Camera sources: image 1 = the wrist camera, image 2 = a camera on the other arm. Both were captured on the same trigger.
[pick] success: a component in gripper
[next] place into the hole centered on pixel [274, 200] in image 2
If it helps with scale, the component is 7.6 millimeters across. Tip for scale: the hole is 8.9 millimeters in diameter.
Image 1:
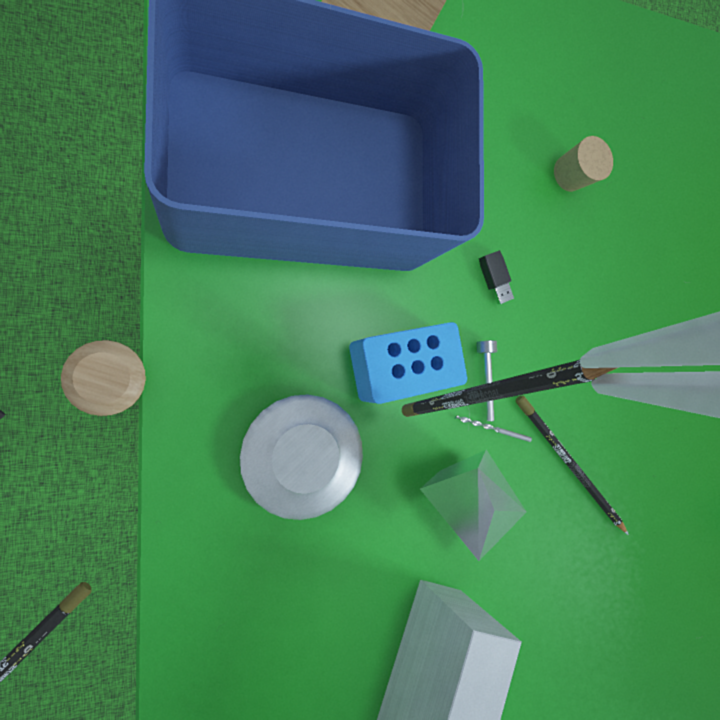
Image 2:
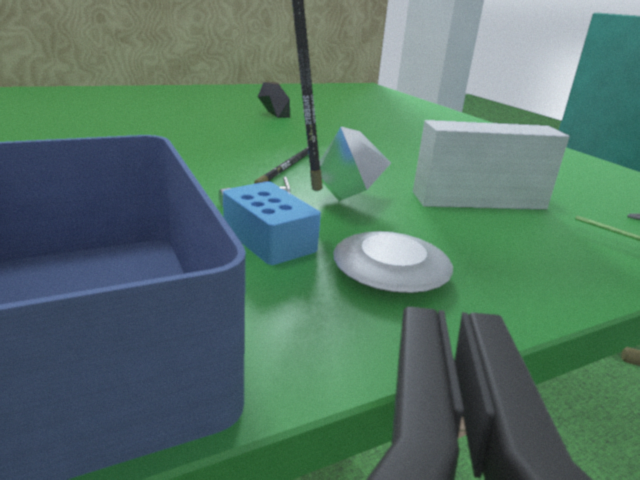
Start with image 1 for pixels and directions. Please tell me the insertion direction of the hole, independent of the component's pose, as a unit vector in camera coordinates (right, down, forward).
[-0.31, 0.04, 0.95]
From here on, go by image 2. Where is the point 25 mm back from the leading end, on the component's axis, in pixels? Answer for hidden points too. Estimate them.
(313, 153)
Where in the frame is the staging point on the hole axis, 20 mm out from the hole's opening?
(275, 171)
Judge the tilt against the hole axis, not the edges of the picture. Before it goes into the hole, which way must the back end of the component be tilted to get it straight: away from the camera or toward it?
The back end must be tilted 2° away from the camera.
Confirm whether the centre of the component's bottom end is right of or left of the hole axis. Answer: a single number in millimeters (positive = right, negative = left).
+28.1
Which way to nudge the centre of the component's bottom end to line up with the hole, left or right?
Left
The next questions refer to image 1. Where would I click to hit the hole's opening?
(418, 367)
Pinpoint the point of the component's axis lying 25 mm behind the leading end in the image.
(427, 405)
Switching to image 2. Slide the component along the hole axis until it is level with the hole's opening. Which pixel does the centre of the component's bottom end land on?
(316, 202)
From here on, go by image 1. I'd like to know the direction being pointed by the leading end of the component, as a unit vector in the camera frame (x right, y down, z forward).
[-0.35, 0.20, 0.92]
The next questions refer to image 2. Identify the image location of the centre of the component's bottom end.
(317, 189)
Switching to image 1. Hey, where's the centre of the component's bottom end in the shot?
(406, 410)
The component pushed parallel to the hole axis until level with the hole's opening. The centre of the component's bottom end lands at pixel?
(400, 409)
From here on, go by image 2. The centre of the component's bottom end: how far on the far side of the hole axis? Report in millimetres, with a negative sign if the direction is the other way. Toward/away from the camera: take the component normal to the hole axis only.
0.0
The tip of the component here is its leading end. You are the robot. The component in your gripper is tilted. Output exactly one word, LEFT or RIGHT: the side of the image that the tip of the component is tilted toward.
RIGHT
